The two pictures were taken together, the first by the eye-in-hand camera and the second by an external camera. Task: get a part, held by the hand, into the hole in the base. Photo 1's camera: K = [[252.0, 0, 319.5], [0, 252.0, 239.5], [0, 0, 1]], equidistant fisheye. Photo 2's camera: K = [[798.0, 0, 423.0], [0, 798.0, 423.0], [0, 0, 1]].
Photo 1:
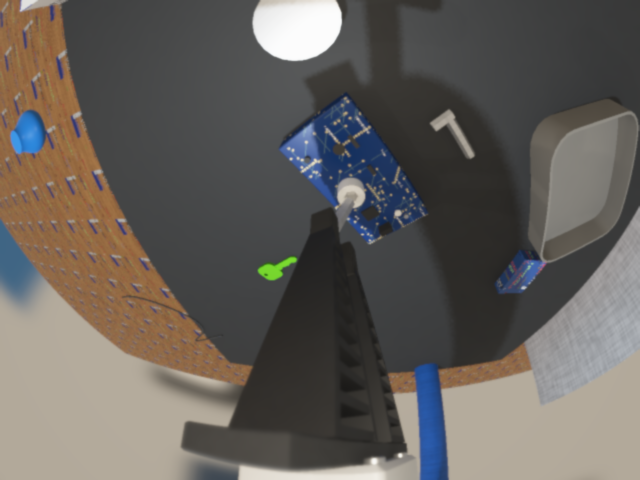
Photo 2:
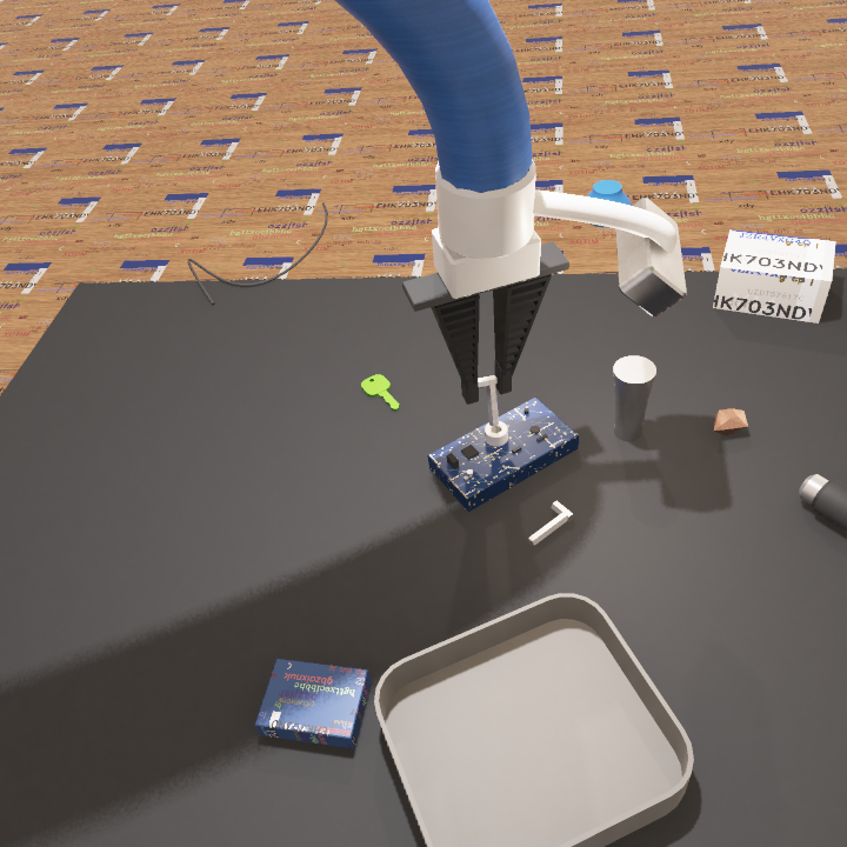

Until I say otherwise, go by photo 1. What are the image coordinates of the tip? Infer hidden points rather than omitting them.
[349, 201]
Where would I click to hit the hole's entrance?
[351, 197]
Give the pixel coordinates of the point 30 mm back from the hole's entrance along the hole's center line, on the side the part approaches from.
[353, 230]
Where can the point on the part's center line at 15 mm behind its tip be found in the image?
[340, 217]
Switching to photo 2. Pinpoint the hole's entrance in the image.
[496, 428]
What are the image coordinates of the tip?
[494, 424]
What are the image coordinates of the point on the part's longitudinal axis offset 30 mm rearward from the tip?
[491, 385]
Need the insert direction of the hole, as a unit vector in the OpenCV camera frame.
[0.11, 0.70, 0.71]
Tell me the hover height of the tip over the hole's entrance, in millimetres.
2.9 mm
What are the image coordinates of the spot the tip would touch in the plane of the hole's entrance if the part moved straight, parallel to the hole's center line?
[494, 427]
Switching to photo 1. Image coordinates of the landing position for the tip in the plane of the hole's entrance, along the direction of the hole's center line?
[349, 199]
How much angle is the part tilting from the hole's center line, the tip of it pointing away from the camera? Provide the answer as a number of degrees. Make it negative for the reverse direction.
-1
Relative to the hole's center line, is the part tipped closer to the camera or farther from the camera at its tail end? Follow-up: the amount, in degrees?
farther, 1°
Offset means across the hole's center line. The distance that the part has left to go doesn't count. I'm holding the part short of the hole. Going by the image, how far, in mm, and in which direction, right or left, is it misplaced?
1.3 mm, left
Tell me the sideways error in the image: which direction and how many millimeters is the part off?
Left, 1.3 mm
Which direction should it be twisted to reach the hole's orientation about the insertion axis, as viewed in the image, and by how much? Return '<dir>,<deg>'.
counterclockwise,14
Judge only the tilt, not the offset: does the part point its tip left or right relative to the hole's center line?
right
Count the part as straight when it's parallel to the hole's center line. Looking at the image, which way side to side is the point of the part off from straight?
Right
